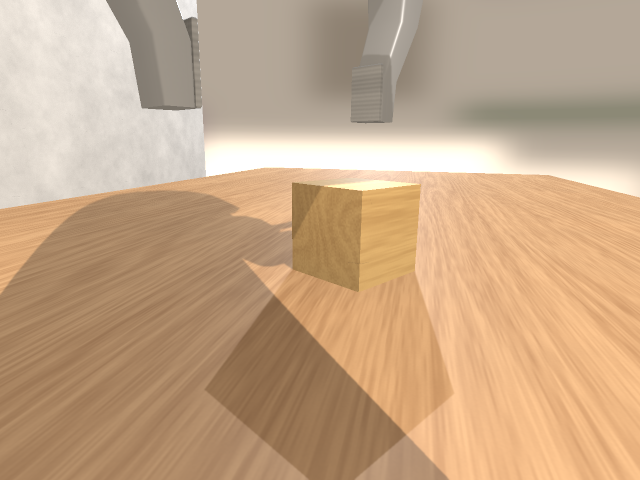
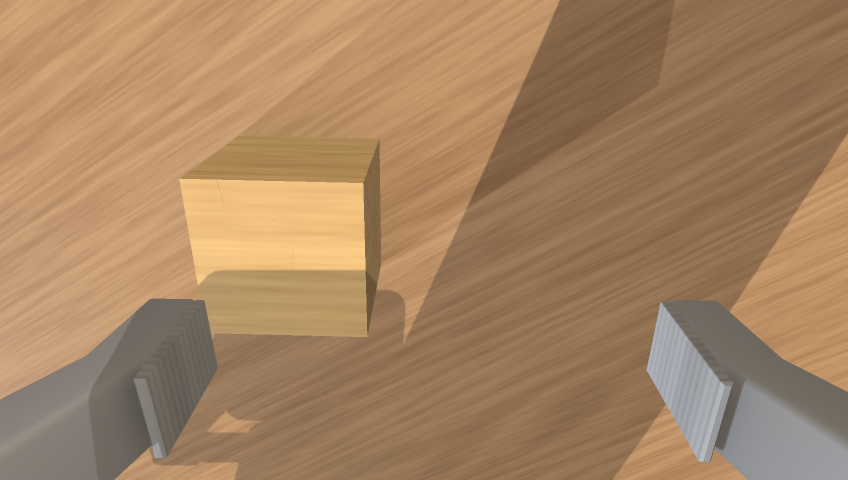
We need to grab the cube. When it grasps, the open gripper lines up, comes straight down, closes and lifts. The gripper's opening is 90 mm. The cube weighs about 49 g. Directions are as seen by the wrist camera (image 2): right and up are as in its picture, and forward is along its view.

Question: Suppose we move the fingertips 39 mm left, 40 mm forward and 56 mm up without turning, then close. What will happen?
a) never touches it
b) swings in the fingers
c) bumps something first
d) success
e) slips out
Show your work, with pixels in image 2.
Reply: Open fingertips: (127, 107) and (450, 107)
Their height above the table: 13 mm
Way in: clear.
Between the pads: nothing. They close 2 mm to the side of it.
Answer: a
